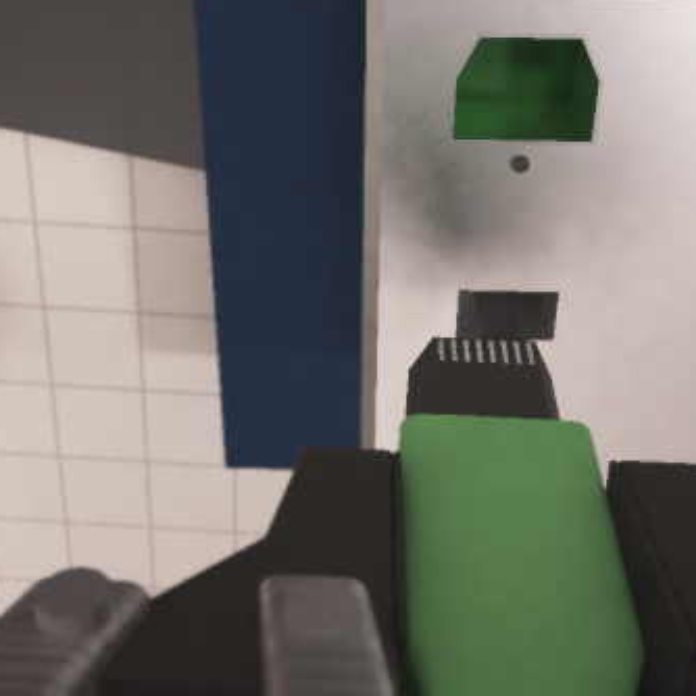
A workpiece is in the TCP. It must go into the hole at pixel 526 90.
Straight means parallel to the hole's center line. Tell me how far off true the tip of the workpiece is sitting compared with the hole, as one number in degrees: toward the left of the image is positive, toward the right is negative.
-2°
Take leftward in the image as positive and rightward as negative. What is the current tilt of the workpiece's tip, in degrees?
-2°
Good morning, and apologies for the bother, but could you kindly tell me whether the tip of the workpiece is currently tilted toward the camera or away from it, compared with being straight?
Toward
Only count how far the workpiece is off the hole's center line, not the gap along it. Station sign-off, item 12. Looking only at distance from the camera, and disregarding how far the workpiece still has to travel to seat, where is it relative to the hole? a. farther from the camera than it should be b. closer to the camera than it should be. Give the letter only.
a
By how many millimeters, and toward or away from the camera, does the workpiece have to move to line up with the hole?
24.6 mm toward the camera.
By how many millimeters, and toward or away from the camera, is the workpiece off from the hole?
24.6 mm away from the camera.
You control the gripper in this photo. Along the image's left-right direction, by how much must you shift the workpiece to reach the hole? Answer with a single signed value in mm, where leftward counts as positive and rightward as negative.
-12.0 mm
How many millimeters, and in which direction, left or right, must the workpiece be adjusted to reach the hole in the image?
12.0 mm, right
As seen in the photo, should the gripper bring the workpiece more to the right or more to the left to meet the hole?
It should bring it more to the right.
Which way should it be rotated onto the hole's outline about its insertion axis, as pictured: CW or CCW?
CCW
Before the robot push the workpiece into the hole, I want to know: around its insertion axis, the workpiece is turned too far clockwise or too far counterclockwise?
Too far clockwise
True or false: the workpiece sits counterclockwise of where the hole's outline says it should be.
False.
